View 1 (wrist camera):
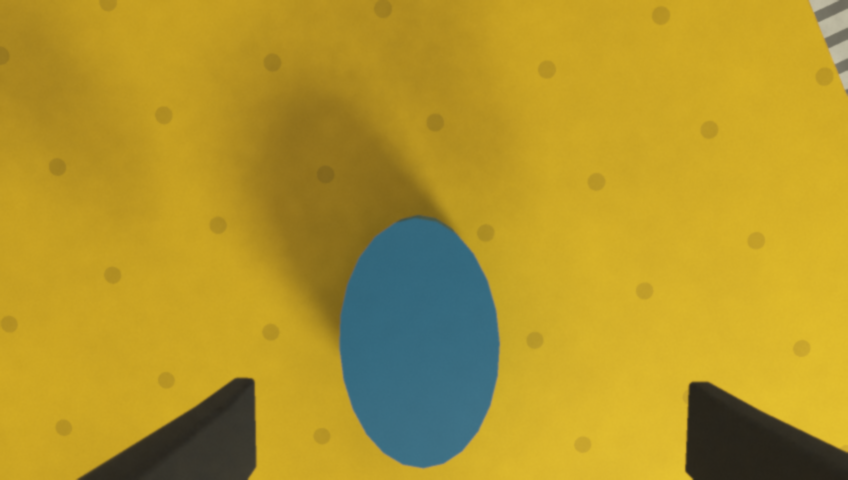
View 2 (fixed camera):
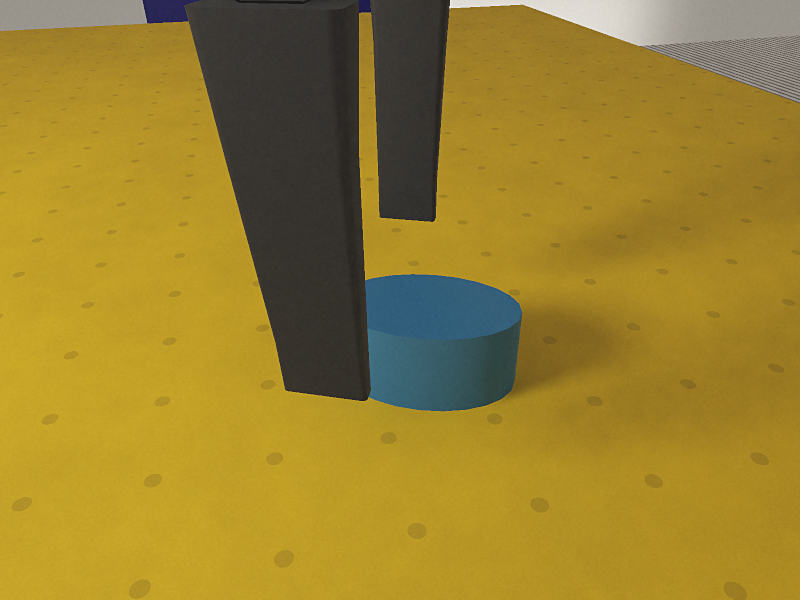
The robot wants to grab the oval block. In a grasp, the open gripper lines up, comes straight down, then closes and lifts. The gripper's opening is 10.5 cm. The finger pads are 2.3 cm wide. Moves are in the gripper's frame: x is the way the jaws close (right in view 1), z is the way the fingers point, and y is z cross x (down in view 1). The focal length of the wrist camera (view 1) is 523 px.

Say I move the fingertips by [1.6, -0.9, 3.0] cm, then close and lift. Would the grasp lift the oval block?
Yes.

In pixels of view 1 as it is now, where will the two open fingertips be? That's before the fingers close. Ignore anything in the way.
[340, 353] and [692, 356]

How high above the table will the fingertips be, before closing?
1.7 cm

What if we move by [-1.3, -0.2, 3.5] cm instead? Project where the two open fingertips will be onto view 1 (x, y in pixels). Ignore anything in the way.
[252, 371] and [590, 374]

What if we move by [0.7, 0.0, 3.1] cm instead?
[312, 381] and [659, 384]

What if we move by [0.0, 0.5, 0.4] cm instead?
[261, 437] and [677, 441]

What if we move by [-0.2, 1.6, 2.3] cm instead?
[276, 444] and [637, 447]
